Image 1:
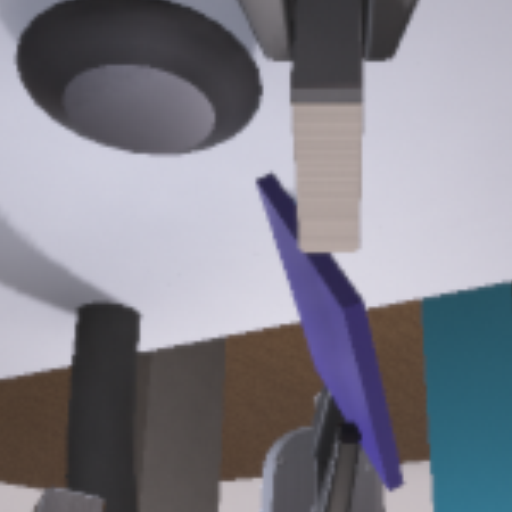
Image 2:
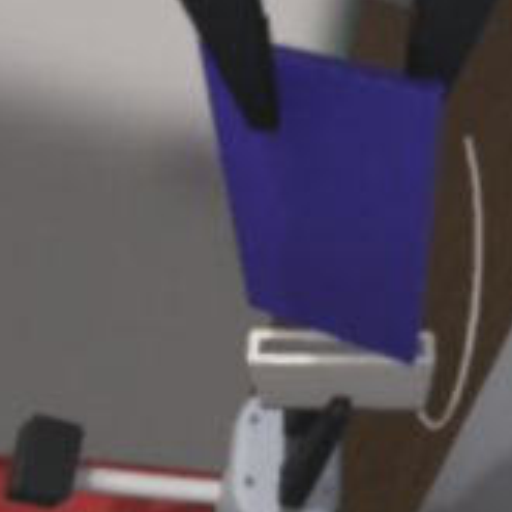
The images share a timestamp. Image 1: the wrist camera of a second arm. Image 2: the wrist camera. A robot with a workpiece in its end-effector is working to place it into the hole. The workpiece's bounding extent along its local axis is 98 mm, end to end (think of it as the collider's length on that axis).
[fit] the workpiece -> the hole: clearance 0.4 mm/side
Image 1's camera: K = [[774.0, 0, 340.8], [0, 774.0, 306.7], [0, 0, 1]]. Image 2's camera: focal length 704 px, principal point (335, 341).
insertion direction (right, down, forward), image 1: [0.00, -0.64, -0.77]
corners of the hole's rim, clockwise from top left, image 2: (259, 337), (424, 339), (425, 355), (257, 353)
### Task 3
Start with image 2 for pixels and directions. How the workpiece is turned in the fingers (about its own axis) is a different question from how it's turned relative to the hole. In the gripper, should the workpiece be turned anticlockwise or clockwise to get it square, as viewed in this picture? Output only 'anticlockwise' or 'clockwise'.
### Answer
anticlockwise
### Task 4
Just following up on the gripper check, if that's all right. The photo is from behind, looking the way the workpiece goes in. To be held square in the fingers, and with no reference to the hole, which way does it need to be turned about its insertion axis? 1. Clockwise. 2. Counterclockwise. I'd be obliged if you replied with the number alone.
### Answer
2
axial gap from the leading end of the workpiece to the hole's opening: 25.4 mm
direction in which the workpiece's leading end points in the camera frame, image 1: [-0.17, -0.65, -0.74]
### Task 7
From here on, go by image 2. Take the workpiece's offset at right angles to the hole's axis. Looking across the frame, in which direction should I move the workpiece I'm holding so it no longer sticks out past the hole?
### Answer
To the right.
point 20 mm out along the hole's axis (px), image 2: (341, 318)
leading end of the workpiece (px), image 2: (330, 329)
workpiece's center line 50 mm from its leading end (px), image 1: (335, 344)
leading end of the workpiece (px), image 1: (304, 234)
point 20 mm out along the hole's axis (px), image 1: (331, 211)
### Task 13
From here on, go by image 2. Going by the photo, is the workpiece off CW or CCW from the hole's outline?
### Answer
It's off 26° CW.
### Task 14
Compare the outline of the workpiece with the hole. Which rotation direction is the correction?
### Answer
Counterclockwise
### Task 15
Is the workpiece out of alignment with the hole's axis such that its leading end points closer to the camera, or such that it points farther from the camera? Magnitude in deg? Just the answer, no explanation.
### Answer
closer, 10°
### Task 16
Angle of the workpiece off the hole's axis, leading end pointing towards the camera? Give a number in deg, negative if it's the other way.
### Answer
10
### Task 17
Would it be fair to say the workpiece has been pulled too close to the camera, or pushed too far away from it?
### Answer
pulled
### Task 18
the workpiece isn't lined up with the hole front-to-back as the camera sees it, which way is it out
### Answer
forward, toward the camera
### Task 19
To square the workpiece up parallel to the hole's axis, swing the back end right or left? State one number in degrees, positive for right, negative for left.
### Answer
1
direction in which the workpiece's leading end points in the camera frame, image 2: [0.03, 0.63, 0.77]
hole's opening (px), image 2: (341, 346)
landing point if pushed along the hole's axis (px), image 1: (300, 162)
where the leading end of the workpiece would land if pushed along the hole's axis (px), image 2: (332, 364)
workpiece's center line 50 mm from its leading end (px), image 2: (324, 216)
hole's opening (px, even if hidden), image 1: (330, 153)
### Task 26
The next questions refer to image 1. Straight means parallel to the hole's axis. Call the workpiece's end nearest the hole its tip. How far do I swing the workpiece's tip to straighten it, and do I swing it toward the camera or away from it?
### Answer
2°, toward the camera
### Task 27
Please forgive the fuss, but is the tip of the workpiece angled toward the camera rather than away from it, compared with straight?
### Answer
No
